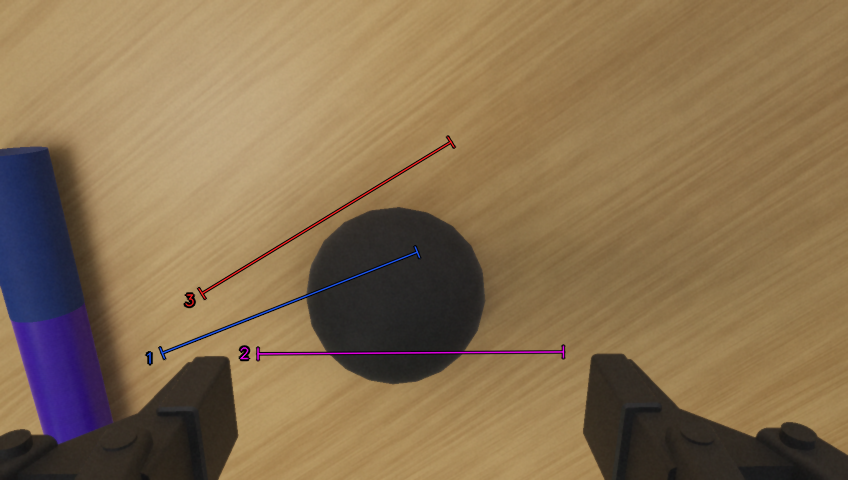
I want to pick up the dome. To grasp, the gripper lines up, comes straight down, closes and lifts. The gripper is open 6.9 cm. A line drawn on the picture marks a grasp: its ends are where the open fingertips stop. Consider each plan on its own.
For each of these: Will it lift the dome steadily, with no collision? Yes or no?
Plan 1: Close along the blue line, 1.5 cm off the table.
No
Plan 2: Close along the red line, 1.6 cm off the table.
No
